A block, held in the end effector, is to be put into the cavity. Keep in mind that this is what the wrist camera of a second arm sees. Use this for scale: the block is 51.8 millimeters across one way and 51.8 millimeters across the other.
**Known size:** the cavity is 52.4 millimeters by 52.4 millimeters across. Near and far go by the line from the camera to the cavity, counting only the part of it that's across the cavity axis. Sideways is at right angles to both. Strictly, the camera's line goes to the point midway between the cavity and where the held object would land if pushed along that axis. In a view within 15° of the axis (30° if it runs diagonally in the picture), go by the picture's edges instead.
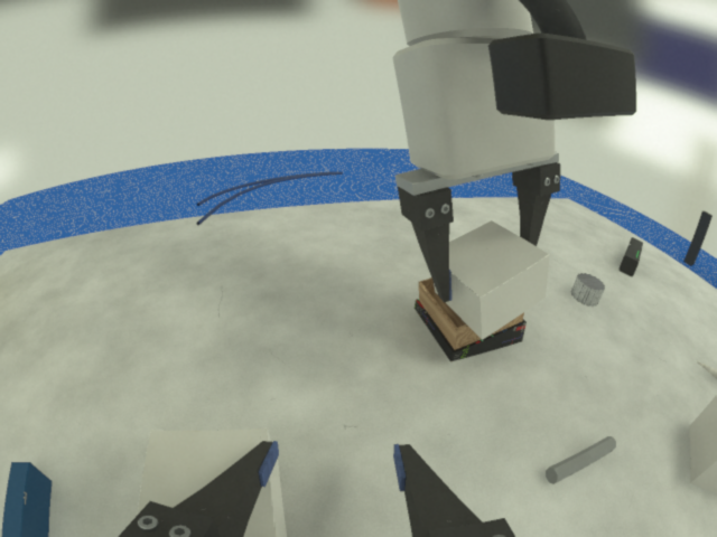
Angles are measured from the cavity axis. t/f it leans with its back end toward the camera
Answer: true
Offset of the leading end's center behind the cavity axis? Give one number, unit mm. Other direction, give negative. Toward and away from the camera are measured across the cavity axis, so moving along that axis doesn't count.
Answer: -11.2
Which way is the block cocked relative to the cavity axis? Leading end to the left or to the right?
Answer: Right
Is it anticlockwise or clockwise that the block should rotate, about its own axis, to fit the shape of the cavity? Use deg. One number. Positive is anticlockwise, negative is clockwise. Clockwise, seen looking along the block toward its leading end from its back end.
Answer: -5
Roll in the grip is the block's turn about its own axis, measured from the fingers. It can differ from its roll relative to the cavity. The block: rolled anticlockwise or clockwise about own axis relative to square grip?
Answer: Anticlockwise
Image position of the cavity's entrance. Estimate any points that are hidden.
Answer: (471, 291)
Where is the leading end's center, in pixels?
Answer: (489, 295)
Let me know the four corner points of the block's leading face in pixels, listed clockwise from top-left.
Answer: (435, 292), (494, 260), (545, 297), (482, 340)
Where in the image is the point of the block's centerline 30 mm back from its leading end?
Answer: (487, 258)
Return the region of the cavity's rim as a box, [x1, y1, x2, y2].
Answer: [421, 262, 523, 327]
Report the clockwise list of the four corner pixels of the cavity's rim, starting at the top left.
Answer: (421, 281), (481, 262), (523, 300), (457, 327)
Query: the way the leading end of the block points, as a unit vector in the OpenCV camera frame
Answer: [0.29, 0.77, 0.57]
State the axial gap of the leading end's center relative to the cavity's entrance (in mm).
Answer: 6.8 mm
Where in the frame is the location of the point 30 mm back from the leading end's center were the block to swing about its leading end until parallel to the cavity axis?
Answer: (493, 255)
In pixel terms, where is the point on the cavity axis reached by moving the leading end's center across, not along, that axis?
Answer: (471, 283)
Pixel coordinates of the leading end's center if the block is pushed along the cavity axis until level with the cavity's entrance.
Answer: (488, 303)
